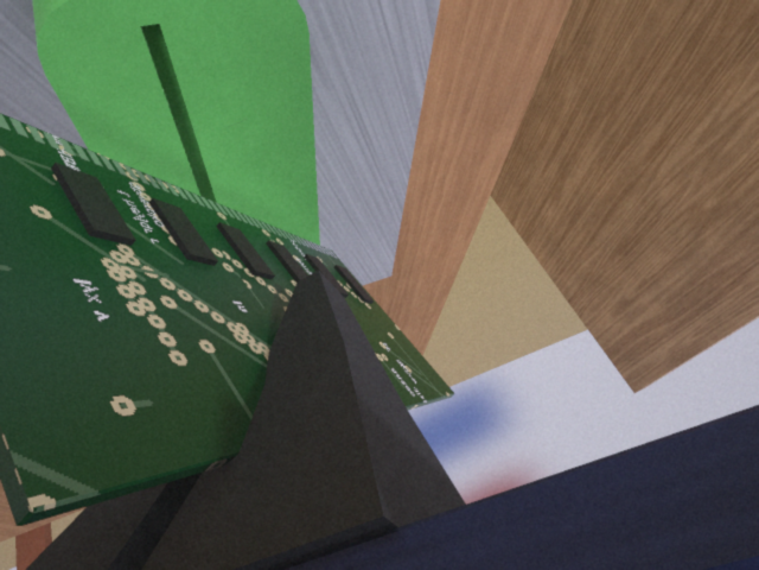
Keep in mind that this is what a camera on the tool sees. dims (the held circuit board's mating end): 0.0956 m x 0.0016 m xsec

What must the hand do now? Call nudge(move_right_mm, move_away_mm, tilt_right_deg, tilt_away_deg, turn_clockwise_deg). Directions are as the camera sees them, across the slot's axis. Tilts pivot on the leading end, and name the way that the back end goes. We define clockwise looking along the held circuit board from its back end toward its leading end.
nudge(0.6, 20.9, -14, 0, 36)
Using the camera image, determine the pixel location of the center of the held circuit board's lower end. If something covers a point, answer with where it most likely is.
(206,202)
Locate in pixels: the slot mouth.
(216,221)
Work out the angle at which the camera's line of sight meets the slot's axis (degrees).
49
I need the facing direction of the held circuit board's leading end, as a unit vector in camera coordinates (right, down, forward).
[-0.61, -0.69, 0.39]
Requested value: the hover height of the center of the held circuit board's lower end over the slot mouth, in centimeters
1.31
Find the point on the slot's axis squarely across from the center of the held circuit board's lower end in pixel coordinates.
(229,262)
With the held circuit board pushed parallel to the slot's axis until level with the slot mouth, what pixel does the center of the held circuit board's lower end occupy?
(192,157)
